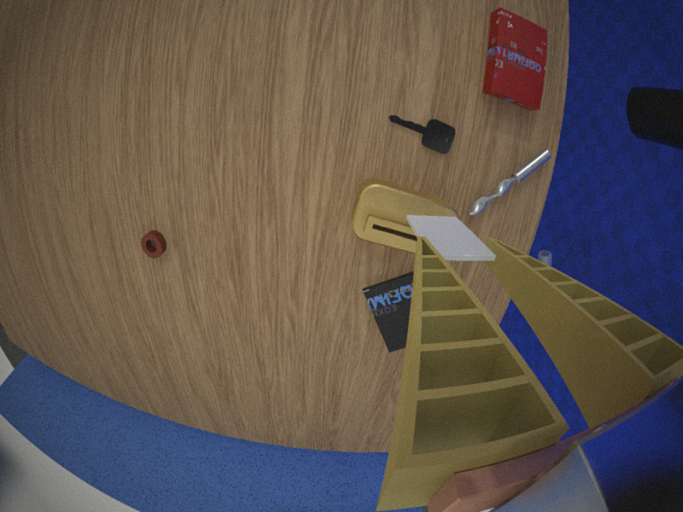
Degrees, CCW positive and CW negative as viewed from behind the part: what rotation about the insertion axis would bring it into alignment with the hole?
-15.3°
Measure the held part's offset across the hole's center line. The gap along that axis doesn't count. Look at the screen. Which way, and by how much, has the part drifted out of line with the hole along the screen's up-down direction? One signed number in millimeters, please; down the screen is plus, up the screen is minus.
-14.5 mm
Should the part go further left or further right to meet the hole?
left
